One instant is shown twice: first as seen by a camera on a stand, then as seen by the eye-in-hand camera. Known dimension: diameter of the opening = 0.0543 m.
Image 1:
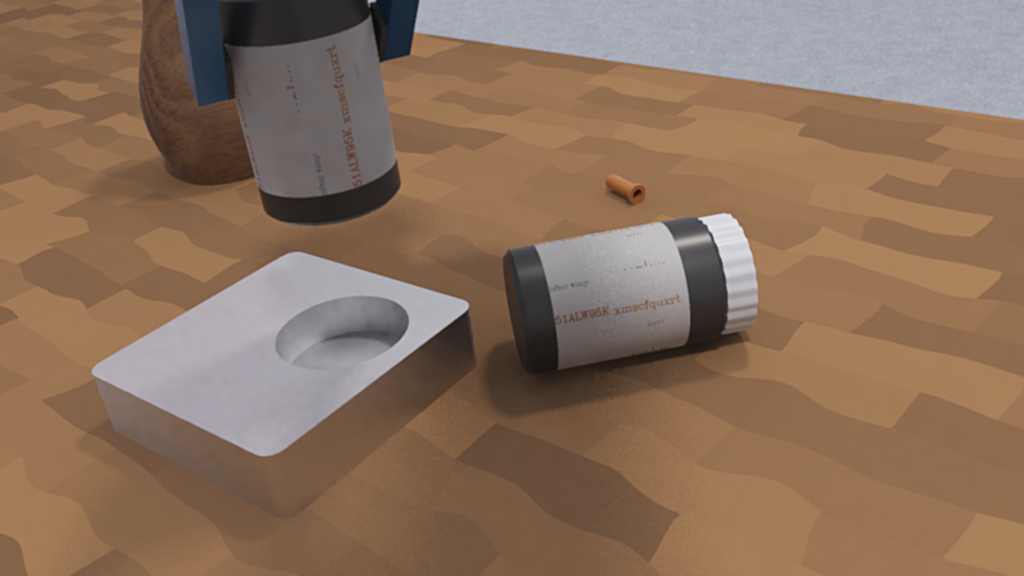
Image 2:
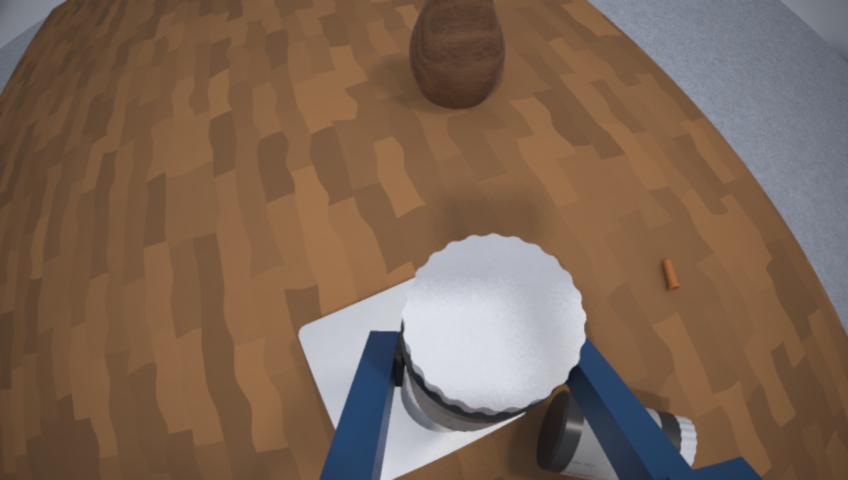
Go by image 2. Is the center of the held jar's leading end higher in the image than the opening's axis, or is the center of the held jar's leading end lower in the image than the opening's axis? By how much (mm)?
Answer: 3 mm lower
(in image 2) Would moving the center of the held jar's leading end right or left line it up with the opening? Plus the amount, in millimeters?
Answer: 7 mm left
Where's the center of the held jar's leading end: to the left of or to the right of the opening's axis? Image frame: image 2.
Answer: right
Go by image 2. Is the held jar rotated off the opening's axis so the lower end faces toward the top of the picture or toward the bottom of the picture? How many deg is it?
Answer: 0°
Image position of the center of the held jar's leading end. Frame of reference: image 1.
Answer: (333, 197)
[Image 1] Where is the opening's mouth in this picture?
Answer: (342, 330)
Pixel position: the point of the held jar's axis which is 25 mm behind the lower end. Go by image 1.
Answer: (319, 134)
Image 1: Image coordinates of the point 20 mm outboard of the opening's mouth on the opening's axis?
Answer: (332, 287)
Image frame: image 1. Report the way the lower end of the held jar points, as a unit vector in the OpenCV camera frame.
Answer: [0.11, 0.86, 0.50]
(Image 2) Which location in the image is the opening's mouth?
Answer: (445, 388)
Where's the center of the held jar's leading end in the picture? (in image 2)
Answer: (466, 377)
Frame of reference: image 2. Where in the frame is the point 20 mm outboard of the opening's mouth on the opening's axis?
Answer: (446, 383)
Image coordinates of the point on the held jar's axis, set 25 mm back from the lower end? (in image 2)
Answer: (471, 367)
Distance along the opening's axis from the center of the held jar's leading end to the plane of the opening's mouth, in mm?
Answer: 58 mm
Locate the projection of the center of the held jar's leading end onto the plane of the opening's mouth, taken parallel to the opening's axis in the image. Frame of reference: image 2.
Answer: (457, 393)
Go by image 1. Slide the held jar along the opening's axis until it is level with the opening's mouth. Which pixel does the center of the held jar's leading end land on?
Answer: (362, 327)
